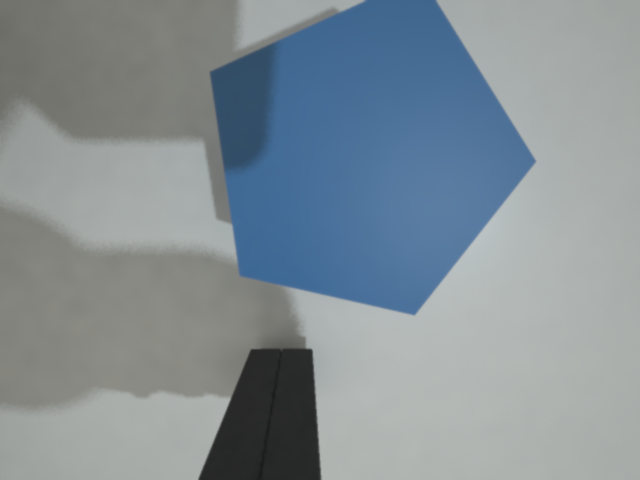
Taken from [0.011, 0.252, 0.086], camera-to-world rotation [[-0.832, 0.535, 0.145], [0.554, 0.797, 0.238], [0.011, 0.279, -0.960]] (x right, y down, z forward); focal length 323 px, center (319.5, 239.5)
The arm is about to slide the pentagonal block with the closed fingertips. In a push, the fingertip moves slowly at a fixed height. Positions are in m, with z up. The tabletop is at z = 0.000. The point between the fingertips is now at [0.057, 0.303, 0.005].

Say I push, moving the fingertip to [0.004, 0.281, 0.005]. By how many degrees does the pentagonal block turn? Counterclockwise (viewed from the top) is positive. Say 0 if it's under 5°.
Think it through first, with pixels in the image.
The push goes from [282, 381] to [399, 227].
In the image, it goes mostly up.
The center of mass is at [354, 167]. Projected to the push's height, it's at [350, 165].
The push's line passes right of the center of mass.
Pushing up, right of the center of mass, turns it counterclockwise.
Answer: 28

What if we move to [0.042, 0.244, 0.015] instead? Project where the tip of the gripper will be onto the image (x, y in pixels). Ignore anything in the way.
[176, 194]

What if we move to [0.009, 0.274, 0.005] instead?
[369, 217]

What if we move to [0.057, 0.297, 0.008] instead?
[269, 373]
